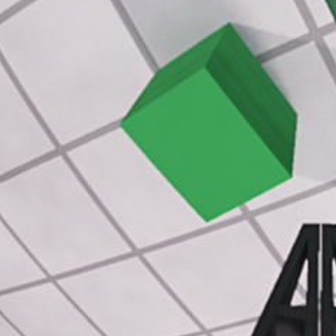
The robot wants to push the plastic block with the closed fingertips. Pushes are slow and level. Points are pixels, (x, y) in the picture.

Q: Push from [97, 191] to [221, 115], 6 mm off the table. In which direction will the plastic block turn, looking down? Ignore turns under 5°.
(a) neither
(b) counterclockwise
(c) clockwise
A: b
